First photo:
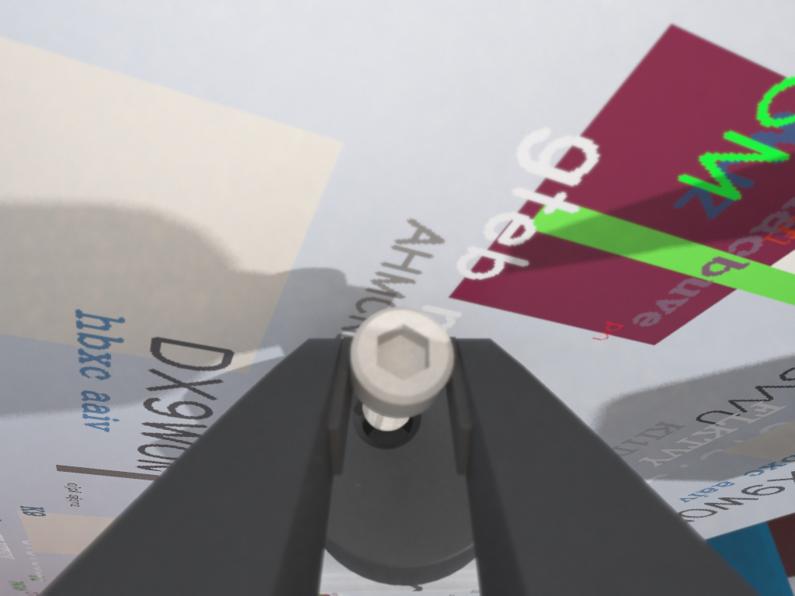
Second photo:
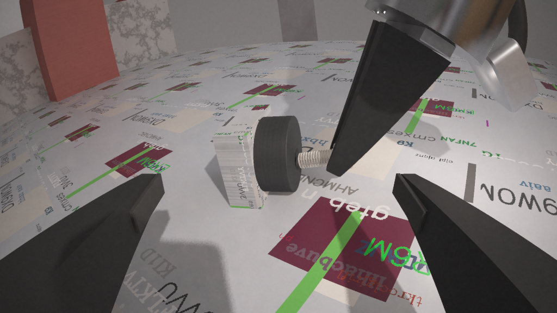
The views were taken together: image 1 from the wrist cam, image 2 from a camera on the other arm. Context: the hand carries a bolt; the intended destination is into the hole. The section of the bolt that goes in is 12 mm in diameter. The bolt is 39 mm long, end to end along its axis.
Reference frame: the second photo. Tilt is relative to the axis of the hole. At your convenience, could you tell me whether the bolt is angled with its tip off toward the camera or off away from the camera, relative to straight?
Away

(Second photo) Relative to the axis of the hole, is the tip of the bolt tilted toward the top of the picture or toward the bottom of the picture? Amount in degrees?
down, 6 deg

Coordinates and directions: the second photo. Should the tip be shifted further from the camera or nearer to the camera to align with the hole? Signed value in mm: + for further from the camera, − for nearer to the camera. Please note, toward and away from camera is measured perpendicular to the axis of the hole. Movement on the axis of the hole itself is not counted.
-0.6
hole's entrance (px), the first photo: (386, 416)
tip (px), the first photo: (387, 406)
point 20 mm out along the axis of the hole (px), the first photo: (384, 376)
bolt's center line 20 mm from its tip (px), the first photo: (394, 382)
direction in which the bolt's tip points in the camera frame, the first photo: [-0.09, 0.42, 0.90]
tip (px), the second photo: (300, 160)
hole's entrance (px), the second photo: (297, 159)
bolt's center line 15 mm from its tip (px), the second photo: (320, 158)
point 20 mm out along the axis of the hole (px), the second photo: (324, 159)
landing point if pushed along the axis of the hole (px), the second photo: (297, 160)
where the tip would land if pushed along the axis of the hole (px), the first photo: (387, 411)
